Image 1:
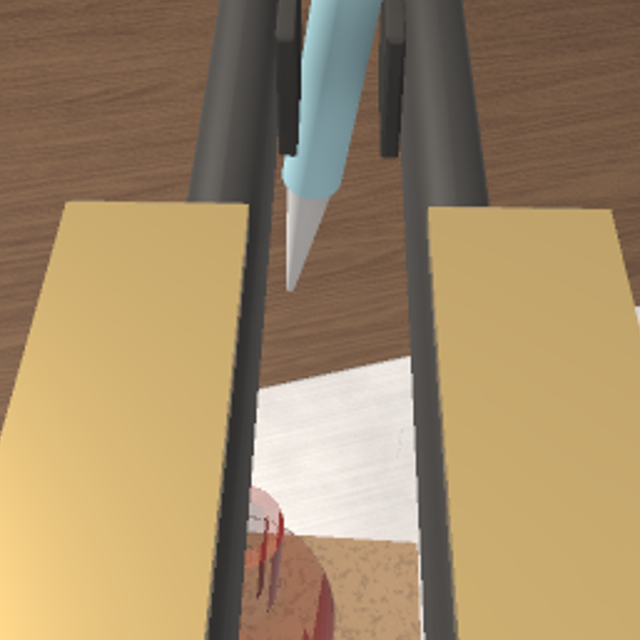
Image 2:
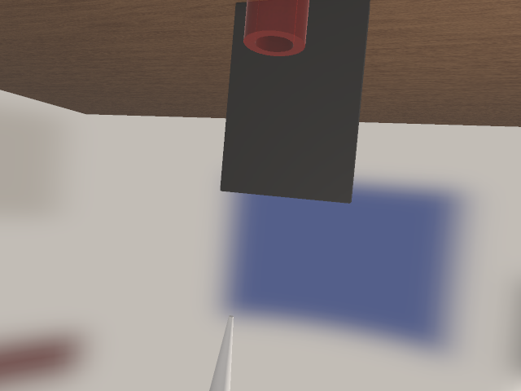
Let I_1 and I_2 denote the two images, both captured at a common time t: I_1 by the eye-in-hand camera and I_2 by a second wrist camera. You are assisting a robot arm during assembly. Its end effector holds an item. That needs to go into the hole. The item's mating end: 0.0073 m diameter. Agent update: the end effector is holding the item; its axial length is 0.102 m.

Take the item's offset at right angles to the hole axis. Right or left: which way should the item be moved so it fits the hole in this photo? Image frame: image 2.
right
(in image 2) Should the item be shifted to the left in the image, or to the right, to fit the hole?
It should be shifted to the right.
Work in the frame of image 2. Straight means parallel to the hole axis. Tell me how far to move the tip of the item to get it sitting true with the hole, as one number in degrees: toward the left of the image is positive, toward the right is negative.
4°
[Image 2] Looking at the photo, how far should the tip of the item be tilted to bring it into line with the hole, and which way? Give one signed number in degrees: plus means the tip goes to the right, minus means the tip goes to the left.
-4°
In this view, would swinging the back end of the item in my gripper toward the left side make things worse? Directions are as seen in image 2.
Yes
